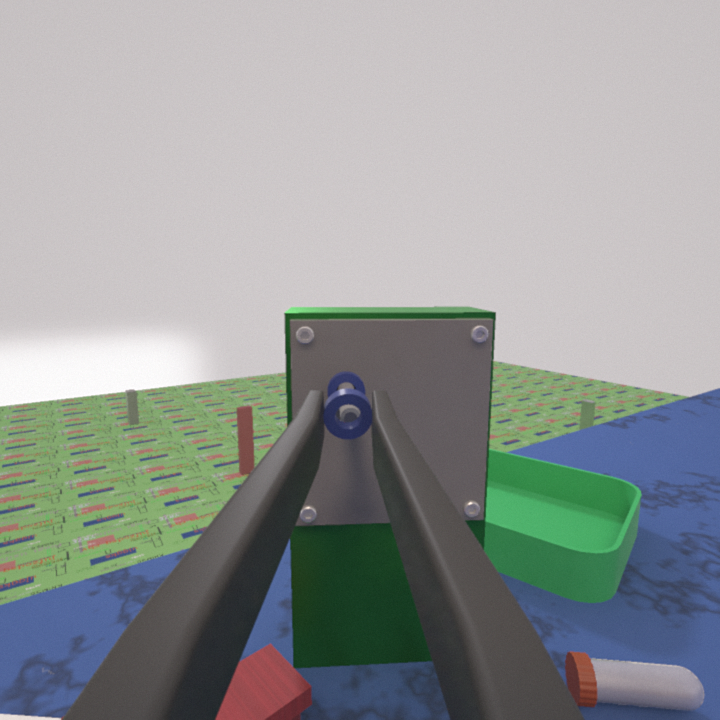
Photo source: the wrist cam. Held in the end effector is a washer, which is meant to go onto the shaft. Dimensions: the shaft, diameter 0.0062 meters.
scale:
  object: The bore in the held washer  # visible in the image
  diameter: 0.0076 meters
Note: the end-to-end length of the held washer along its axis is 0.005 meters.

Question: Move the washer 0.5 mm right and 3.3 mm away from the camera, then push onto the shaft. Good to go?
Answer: No. Tilt the washer's tail end 6° towards the camera, pivoting on its leading end. Then make that move, and guide it straight on.
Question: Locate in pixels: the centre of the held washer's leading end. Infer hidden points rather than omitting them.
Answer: (347, 410)
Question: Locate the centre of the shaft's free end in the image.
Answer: (350, 418)
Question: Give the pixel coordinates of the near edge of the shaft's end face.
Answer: (349, 412)
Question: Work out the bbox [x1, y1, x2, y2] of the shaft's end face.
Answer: [343, 412, 357, 425]
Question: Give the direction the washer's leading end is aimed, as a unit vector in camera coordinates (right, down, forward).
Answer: [-0.06, -0.28, 0.96]
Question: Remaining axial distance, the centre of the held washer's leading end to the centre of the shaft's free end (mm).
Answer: 2.5 mm
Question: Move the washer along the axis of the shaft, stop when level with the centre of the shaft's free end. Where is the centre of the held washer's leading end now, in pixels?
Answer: (347, 408)
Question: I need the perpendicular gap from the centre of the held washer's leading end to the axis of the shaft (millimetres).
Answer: 3.4 mm
